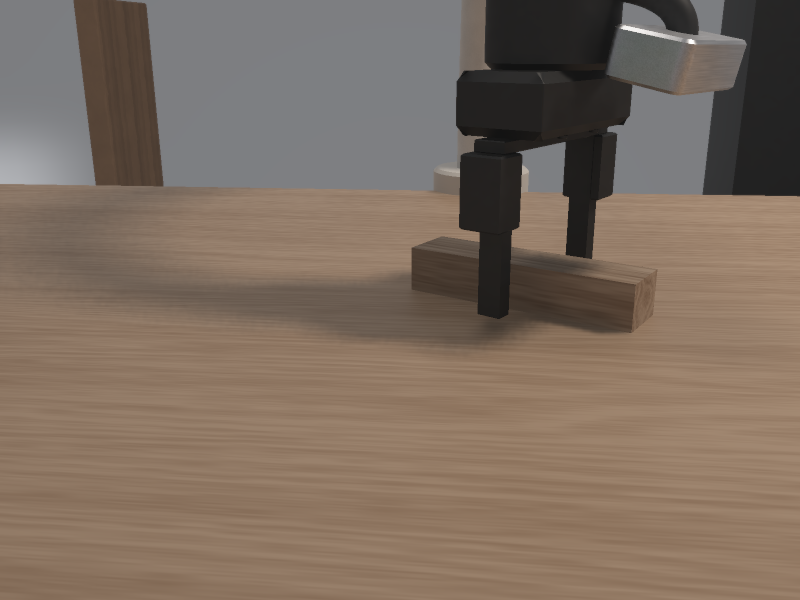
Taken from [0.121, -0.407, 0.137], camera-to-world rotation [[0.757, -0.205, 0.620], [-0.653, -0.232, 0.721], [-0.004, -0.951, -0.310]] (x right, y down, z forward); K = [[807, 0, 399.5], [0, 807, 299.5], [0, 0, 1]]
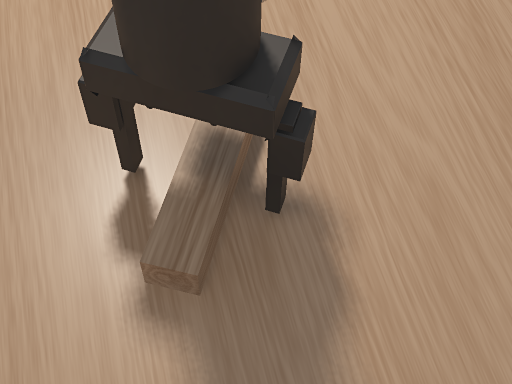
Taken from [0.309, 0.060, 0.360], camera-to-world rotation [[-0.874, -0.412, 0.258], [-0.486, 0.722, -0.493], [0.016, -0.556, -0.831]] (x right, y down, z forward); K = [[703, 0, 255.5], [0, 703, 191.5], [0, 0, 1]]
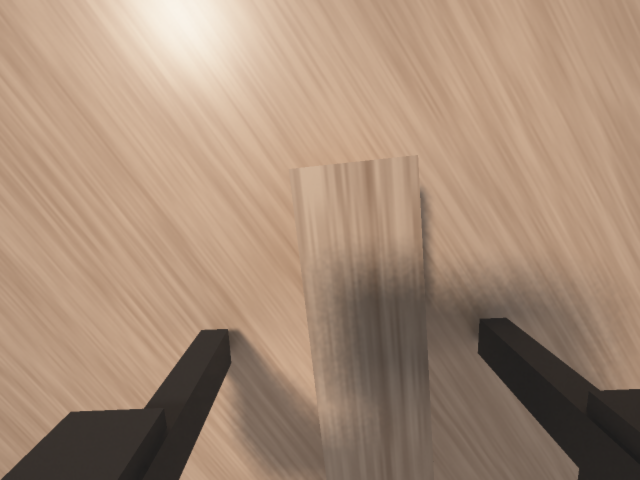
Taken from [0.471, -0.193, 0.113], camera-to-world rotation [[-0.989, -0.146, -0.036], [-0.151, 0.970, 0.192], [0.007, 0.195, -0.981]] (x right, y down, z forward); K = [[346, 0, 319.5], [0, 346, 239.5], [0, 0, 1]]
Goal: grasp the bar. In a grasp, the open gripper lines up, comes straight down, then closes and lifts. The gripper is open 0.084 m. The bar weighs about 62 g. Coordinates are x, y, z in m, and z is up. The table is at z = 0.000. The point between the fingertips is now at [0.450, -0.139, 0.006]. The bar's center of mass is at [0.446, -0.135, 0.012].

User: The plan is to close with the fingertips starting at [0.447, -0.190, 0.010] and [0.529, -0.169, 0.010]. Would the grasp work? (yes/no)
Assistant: no
